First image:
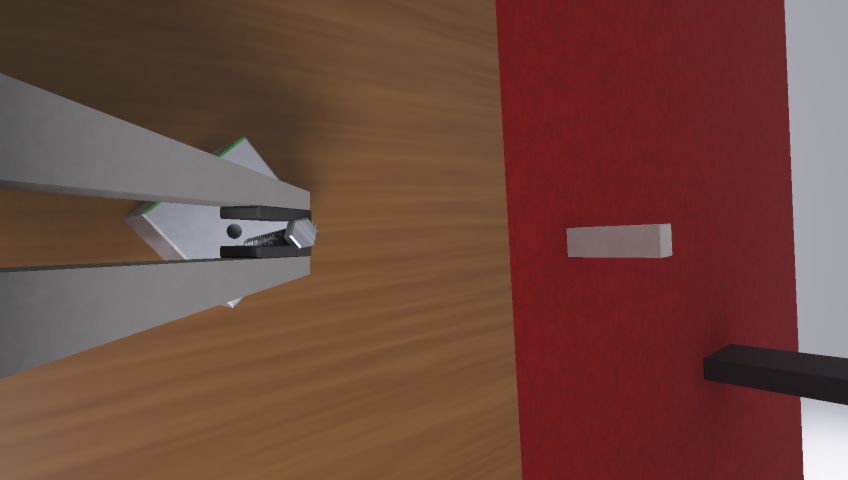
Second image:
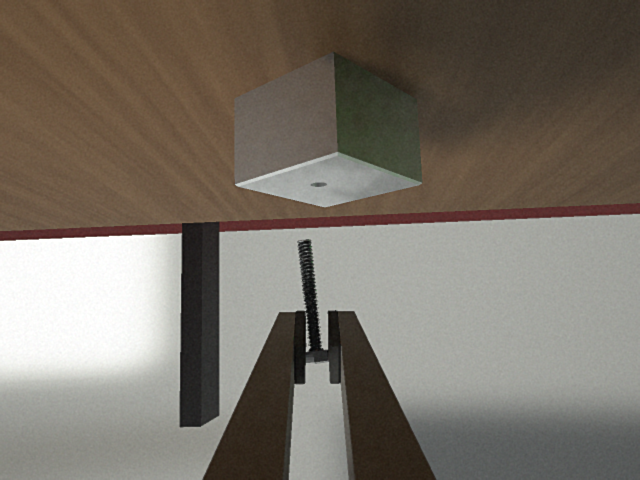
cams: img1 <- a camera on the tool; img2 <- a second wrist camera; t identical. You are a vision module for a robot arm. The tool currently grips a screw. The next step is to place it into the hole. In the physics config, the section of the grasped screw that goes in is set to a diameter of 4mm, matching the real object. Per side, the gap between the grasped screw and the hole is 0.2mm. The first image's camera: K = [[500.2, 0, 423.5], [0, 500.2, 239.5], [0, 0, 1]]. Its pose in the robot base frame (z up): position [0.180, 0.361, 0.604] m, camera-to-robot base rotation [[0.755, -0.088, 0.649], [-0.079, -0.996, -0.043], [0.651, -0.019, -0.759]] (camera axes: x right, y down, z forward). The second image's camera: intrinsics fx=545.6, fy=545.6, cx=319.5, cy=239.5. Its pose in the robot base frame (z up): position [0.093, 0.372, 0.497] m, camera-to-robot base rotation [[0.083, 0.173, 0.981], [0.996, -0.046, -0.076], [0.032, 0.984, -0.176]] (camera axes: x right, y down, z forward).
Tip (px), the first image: (250, 245)
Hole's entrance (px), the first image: (234, 231)
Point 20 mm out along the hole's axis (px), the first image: (262, 228)
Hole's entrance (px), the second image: (318, 184)
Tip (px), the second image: (304, 240)
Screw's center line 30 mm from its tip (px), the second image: (316, 357)
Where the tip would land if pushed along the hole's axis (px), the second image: (302, 183)
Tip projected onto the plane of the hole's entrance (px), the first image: (229, 246)

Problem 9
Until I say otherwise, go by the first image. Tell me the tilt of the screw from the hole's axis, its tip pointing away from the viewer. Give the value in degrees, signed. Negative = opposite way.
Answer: 0

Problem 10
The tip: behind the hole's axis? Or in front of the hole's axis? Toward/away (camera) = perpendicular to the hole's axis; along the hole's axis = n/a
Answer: In front

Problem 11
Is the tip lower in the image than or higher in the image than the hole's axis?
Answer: Lower

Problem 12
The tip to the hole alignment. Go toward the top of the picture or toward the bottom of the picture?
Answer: Up

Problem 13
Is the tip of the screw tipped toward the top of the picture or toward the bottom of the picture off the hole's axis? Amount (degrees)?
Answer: Down, 5°
